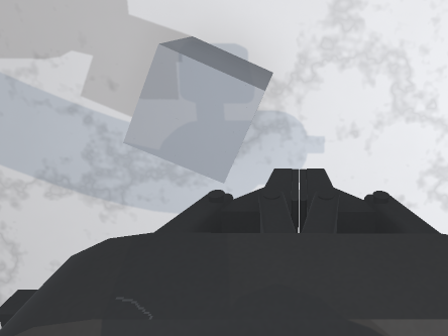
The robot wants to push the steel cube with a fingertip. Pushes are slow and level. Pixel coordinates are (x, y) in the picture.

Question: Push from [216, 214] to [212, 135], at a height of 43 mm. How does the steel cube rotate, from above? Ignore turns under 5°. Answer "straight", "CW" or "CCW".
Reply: CCW
